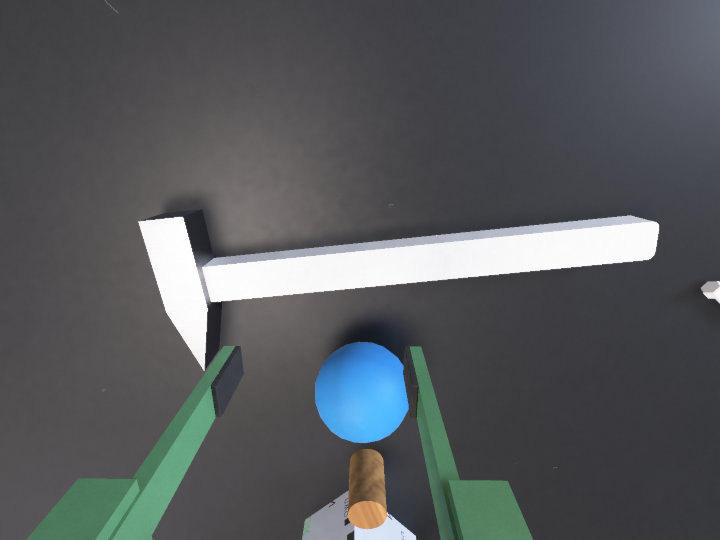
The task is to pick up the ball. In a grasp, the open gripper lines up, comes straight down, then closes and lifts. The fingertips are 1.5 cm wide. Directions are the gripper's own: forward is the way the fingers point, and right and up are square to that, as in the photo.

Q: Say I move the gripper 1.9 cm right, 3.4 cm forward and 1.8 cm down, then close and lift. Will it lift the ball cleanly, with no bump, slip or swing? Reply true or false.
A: false
